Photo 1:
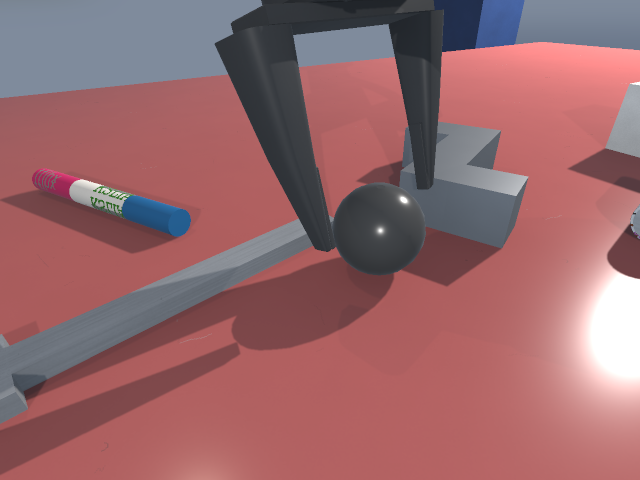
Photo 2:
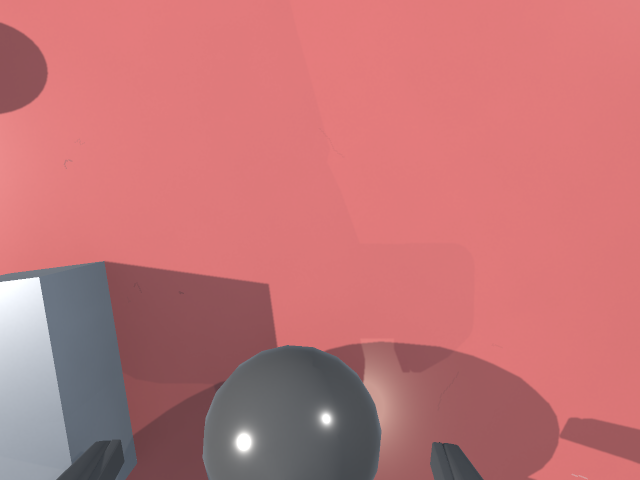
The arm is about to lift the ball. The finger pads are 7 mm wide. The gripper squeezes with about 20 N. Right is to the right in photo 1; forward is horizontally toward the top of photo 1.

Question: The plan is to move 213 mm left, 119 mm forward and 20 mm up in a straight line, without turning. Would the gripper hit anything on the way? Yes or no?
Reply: No
